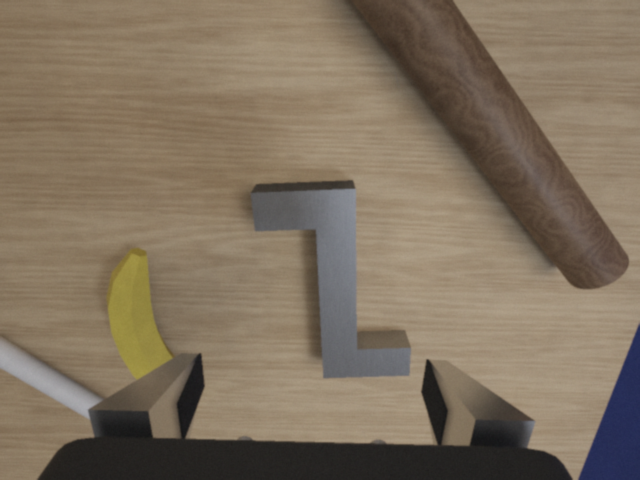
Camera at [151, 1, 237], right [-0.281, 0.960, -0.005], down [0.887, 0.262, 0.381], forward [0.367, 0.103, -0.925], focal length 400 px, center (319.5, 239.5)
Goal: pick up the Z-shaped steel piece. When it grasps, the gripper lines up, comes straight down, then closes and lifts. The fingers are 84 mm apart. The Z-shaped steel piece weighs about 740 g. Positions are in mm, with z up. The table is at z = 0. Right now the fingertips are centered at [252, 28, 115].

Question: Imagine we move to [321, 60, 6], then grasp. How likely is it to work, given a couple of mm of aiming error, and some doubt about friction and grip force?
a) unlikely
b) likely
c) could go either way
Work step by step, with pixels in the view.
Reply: Open fingertips: [274, 349] and [393, 352]
Their height above the table: 6 mm
Way in: a finger hits the Z-shaped steel piece at [398, 356].
Answer: a

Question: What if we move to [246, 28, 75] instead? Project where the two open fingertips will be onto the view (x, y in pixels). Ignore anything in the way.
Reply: [229, 300] and [408, 305]

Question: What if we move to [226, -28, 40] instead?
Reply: [145, 207] and [307, 212]
